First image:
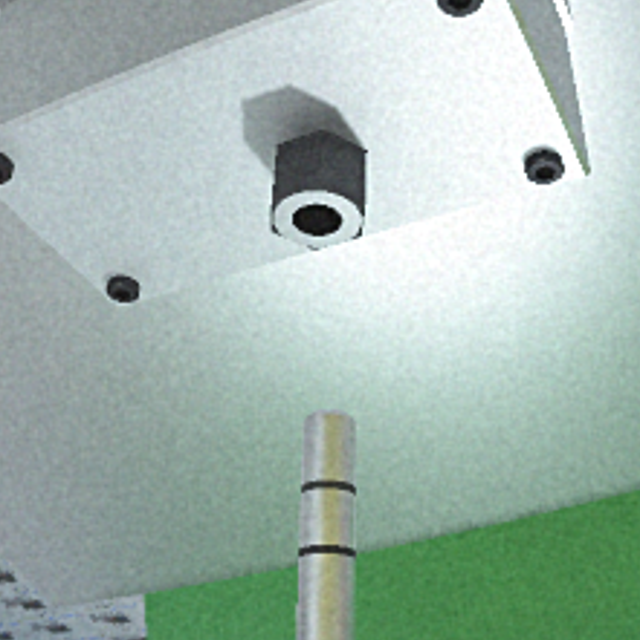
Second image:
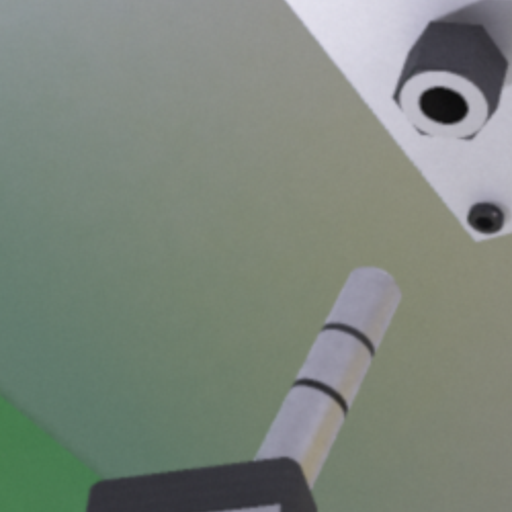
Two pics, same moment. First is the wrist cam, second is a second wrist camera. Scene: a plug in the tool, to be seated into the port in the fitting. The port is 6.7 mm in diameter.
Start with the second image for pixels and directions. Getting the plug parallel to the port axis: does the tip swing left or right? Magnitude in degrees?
Left, 7.5 deg
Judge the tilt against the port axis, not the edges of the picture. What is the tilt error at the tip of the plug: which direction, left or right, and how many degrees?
Right, 7.5°
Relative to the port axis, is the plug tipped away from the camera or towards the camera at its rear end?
Away
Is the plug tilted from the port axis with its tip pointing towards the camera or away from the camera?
Towards
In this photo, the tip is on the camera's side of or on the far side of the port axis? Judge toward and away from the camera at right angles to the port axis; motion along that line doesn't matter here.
Far side
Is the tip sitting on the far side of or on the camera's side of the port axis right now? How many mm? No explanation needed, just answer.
Far side, 3 mm
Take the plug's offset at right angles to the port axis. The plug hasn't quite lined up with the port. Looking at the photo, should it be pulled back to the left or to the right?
It should be pulled back to the right.
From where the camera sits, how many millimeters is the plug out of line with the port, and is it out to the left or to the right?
1 mm, to the left
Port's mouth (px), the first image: (317, 220)
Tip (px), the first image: (330, 415)
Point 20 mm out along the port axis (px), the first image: (310, 347)
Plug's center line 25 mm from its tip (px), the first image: (325, 624)
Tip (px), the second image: (378, 280)
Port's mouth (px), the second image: (443, 105)
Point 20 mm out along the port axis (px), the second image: (410, 215)
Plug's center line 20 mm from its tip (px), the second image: (306, 425)
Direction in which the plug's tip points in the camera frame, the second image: [0.41, -0.62, 0.67]
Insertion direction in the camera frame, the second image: [0.28, -0.63, 0.73]
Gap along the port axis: 28 mm
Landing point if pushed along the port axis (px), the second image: (428, 119)
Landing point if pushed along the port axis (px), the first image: (337, 231)
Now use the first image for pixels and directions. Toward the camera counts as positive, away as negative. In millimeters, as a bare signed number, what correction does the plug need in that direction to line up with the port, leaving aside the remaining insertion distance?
2
